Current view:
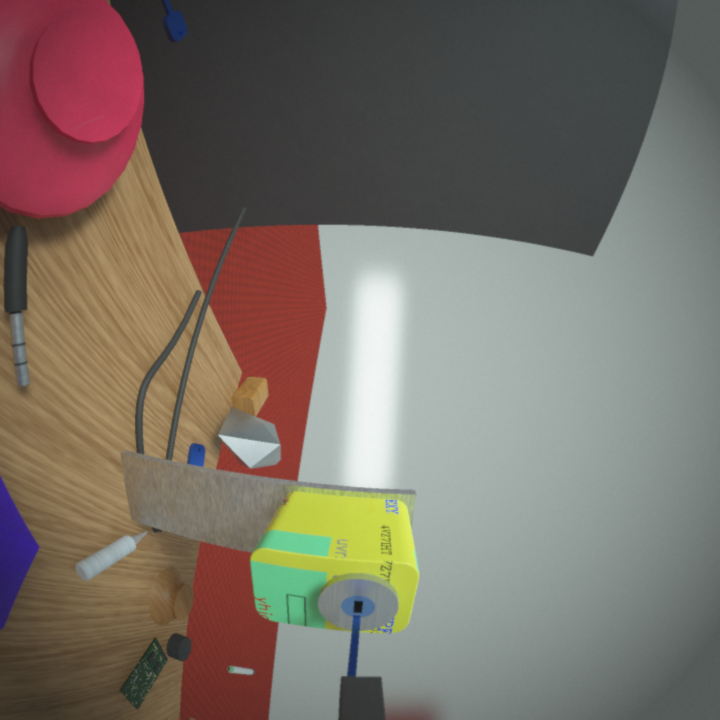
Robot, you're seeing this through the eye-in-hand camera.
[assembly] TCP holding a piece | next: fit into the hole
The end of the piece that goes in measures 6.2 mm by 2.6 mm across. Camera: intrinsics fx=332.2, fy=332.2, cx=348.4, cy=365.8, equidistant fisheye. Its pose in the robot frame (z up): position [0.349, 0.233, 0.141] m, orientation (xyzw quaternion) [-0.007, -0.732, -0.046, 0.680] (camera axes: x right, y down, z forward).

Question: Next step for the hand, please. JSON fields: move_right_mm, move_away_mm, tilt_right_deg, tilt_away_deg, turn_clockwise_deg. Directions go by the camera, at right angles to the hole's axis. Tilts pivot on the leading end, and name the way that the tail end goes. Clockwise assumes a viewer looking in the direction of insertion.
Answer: {"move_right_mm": 0.2, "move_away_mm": 0.0, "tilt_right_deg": 0, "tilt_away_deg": 0, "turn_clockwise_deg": 0}
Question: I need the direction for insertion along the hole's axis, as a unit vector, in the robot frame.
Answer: [-1.00, 0.00, 0.00]
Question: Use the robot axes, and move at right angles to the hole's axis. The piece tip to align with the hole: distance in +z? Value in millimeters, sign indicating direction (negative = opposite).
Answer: 0.2
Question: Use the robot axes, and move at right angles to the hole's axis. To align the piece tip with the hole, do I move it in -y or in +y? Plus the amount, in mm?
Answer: 0.0 mm
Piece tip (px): (356, 617)
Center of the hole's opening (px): (358, 607)
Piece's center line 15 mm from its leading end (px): (353, 648)
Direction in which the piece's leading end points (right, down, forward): [0.08, -0.08, 0.99]
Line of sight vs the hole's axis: 46°
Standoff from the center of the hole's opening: 5.3 mm
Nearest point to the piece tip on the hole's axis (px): (357, 617)
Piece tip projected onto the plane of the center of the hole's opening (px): (357, 606)
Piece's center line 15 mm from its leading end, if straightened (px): (354, 648)
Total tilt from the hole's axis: 0°
